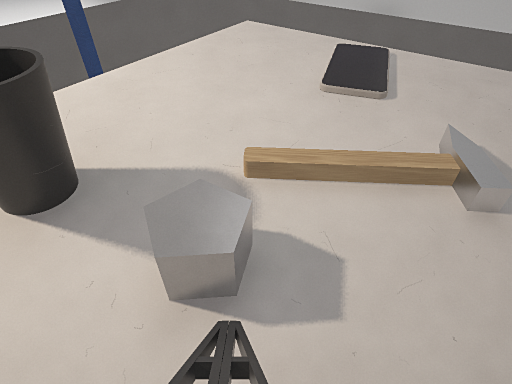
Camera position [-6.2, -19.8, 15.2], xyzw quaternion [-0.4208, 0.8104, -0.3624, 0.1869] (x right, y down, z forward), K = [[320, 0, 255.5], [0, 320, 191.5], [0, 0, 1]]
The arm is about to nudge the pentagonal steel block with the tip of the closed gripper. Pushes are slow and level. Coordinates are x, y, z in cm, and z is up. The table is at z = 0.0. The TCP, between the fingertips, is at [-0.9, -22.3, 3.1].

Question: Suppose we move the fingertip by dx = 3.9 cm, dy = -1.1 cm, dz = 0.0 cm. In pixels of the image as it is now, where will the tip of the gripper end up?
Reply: [204, 247]

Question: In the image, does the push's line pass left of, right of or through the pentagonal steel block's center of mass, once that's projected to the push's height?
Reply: Through it

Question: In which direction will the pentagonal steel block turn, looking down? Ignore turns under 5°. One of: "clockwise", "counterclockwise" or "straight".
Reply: straight

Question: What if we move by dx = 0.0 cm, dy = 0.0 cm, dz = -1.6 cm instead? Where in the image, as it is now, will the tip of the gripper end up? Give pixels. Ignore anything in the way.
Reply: [231, 343]

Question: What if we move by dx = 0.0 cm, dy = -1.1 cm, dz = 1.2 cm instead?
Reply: [251, 294]

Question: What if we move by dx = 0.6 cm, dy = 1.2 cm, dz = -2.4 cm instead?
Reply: [200, 357]
